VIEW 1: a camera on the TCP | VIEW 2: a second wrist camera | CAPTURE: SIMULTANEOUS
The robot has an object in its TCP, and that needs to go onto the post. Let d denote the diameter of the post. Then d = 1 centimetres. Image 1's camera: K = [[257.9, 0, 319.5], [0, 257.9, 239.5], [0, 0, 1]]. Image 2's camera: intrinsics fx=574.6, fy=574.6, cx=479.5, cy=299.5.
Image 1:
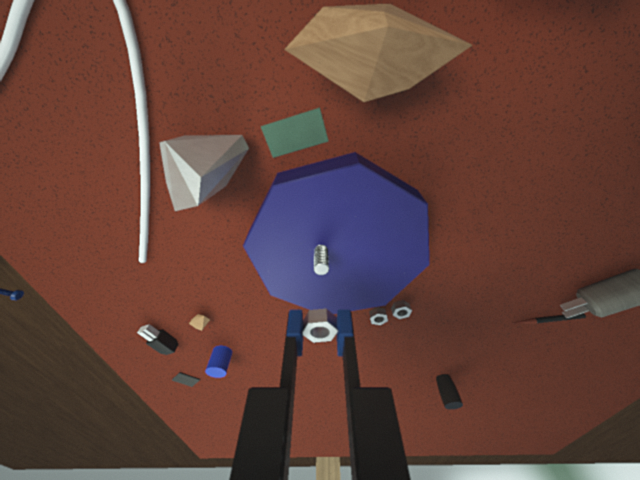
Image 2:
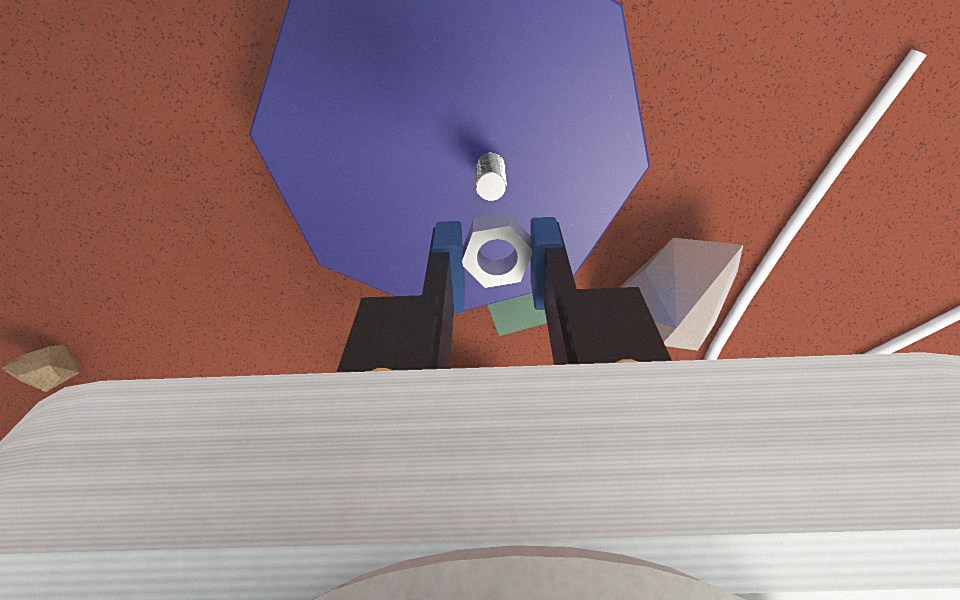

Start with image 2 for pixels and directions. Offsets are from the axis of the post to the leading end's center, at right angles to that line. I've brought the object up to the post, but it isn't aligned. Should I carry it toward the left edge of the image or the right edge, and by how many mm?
The left edge, 0.9 mm
